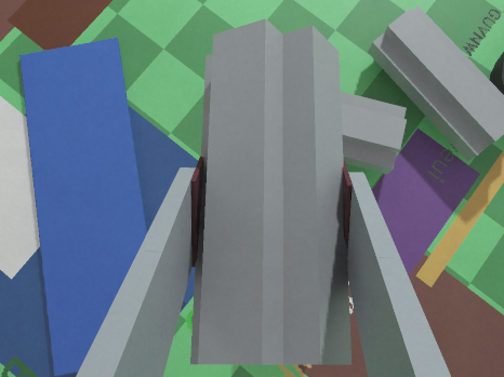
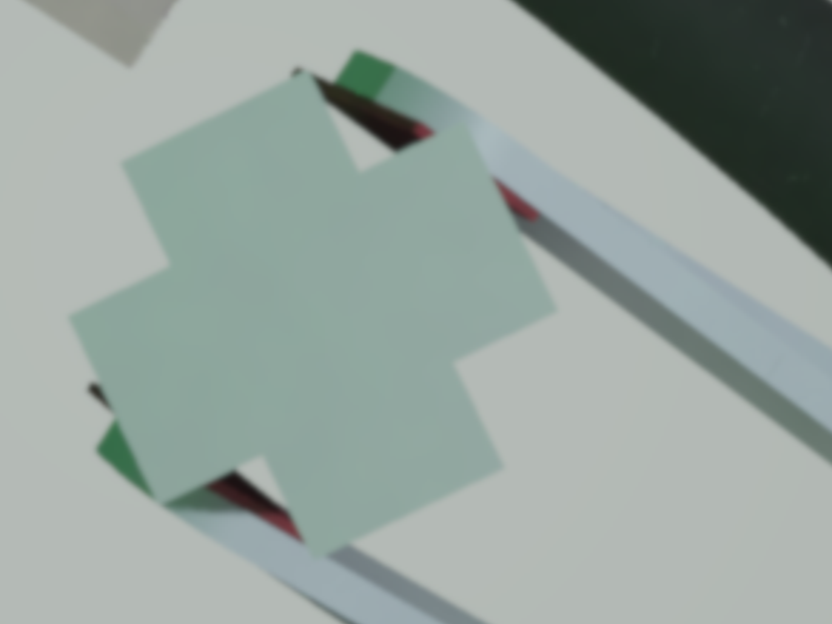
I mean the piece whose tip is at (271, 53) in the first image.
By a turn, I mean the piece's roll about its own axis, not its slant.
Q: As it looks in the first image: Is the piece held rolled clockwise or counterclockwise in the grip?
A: Counterclockwise
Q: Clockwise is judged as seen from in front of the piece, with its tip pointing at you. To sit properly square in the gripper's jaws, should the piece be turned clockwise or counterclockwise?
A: Counterclockwise
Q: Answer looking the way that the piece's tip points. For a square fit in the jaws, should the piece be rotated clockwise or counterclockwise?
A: Clockwise
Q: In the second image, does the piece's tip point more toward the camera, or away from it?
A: Toward
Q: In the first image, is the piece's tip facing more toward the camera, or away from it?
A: Away
